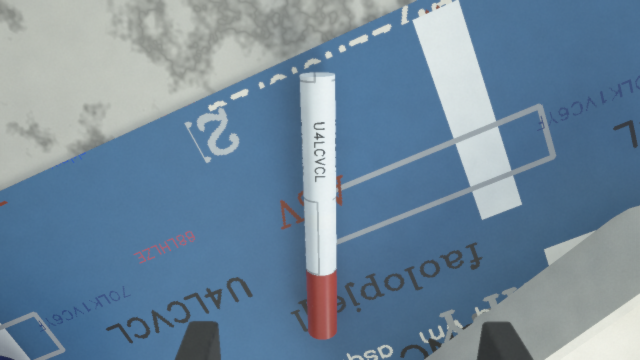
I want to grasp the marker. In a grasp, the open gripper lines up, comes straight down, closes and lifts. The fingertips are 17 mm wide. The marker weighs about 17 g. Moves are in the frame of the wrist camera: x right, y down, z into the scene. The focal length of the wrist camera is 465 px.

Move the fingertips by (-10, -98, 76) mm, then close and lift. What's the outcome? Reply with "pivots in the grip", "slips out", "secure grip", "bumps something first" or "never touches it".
secure grip

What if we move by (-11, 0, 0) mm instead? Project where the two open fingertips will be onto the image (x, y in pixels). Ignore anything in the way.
(181, 349) and (439, 349)

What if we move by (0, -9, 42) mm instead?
(244, 286) and (440, 286)

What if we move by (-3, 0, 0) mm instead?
(210, 349) and (466, 349)

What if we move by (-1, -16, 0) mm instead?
(218, 293) and (475, 293)

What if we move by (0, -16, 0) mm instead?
(220, 295) and (477, 295)

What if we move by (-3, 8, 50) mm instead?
(240, 323) and (428, 323)

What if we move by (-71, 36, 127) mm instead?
(142, 330) and (275, 330)

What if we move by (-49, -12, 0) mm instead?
(52, 309) and (310, 309)
